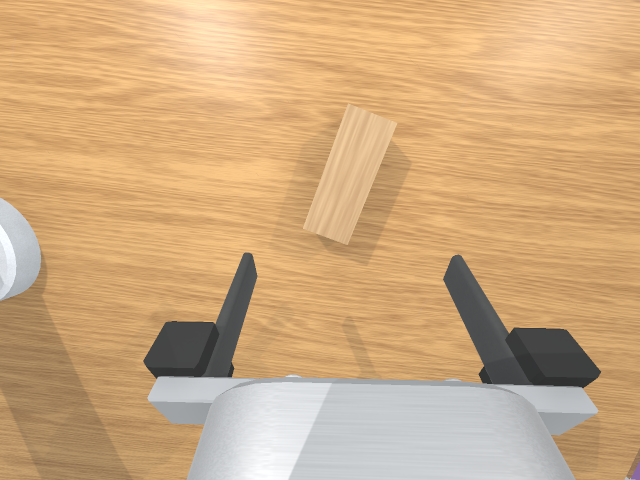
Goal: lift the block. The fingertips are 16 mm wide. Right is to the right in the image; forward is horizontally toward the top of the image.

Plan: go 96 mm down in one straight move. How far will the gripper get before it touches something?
About 86 mm
